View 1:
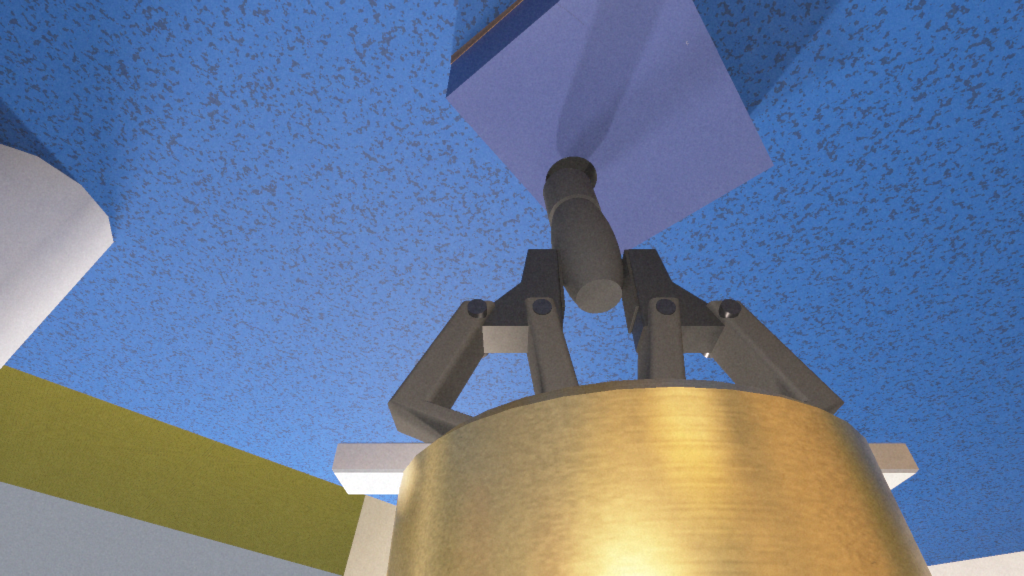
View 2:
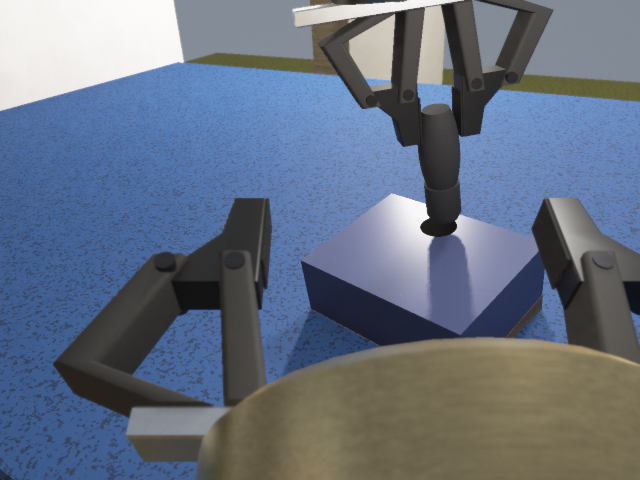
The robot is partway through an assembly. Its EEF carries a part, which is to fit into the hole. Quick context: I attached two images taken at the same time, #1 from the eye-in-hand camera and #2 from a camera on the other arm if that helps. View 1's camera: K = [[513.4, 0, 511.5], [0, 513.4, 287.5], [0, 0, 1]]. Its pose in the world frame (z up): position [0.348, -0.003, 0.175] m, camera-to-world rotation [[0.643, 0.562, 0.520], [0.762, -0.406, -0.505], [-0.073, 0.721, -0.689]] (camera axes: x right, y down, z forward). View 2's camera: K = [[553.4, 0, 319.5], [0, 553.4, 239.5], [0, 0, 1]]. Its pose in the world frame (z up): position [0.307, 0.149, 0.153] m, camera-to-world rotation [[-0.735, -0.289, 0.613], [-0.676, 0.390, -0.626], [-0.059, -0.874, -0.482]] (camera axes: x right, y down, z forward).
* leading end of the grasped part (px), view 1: (565, 185)
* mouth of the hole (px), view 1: (571, 180)
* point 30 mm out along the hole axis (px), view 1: (583, 230)
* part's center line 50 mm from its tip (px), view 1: (595, 283)
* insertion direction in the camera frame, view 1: [-0.03, -0.66, 0.75]
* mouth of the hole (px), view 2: (438, 226)
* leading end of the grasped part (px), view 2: (444, 216)
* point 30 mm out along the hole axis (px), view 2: (436, 172)
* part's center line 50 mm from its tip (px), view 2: (436, 120)
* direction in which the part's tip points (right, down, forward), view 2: [0.19, 0.81, 0.56]
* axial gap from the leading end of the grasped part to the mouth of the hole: 0.61 cm
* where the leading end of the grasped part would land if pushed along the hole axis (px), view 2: (444, 226)
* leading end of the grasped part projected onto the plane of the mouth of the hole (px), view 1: (563, 176)
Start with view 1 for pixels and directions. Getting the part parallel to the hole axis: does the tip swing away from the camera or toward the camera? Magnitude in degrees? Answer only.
away, 1°
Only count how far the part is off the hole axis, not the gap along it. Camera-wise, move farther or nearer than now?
Farther
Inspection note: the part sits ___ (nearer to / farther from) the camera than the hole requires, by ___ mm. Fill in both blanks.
Nearer to, 2.0 mm
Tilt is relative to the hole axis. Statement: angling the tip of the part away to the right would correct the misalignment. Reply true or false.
true
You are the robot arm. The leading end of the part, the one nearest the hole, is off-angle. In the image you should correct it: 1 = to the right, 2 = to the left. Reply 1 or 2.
1
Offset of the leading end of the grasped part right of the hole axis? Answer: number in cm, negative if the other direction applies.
-0.22
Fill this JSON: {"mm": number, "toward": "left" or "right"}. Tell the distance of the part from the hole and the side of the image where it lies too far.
{"mm": 2.2, "toward": "left"}
